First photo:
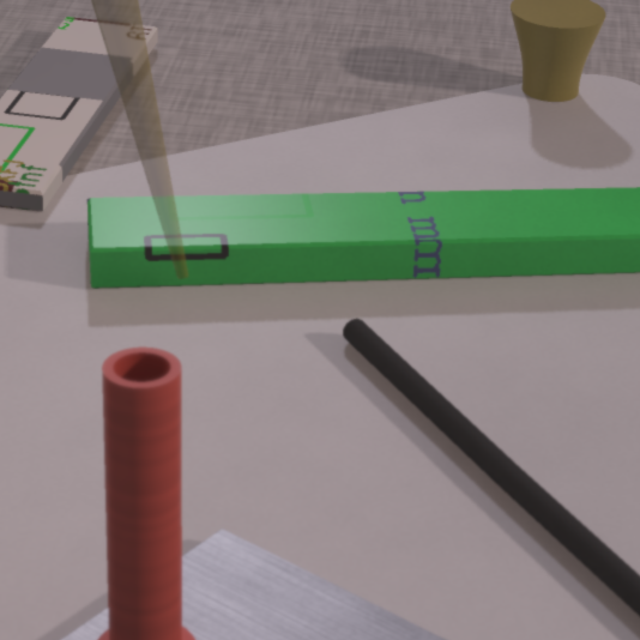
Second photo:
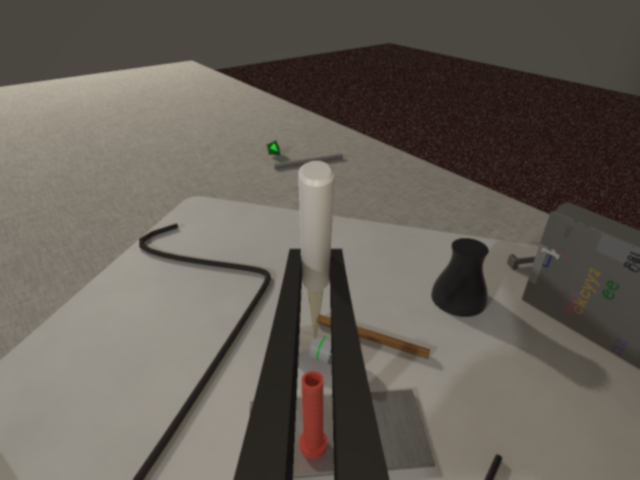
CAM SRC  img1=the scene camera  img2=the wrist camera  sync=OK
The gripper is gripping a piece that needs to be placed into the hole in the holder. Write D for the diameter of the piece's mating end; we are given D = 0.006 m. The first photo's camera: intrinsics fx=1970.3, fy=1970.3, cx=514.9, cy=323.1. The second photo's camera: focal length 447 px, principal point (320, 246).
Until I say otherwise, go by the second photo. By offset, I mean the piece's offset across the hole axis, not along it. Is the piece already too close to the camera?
No
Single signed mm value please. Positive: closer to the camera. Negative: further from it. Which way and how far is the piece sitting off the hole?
-8.3
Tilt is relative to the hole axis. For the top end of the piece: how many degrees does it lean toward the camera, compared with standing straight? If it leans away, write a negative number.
+18°
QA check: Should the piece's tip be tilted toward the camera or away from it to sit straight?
The tip should be tilted 18° toward the camera.
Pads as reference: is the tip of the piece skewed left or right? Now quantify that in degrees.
Left, 1 degree
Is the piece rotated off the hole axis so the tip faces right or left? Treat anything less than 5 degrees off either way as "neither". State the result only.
neither
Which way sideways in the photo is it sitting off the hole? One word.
right
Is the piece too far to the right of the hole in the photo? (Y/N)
Y
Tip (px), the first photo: (183, 277)
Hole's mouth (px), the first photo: (141, 367)
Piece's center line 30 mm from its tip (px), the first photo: (118, 15)
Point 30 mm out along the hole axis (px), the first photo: (138, 137)
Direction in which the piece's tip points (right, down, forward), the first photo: [0.18, 0.93, 0.32]
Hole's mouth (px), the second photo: (312, 379)
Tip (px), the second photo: (315, 337)
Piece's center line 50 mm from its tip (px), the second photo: (315, 267)
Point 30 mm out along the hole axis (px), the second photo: (311, 327)
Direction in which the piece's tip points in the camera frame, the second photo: [-0.01, 0.61, 0.79]
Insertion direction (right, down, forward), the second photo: [0.00, 0.83, 0.56]
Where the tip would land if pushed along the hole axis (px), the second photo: (315, 364)
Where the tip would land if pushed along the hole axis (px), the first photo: (183, 397)
